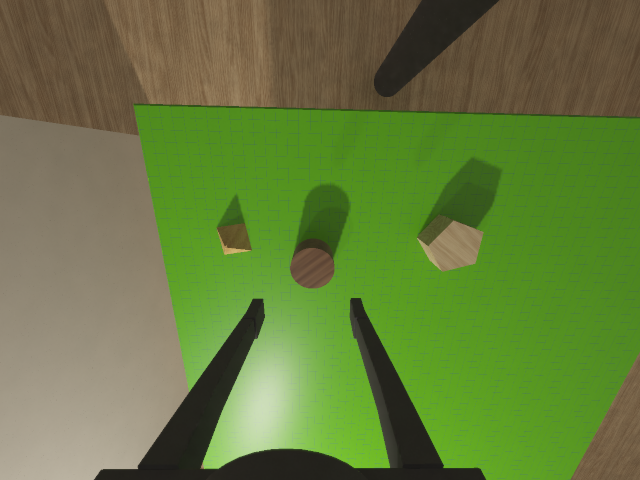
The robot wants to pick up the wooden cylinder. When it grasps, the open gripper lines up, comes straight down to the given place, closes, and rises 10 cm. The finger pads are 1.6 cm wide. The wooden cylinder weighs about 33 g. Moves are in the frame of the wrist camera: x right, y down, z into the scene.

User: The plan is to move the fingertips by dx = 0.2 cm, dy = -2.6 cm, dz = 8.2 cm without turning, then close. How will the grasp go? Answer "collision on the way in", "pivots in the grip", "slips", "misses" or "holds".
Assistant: holds
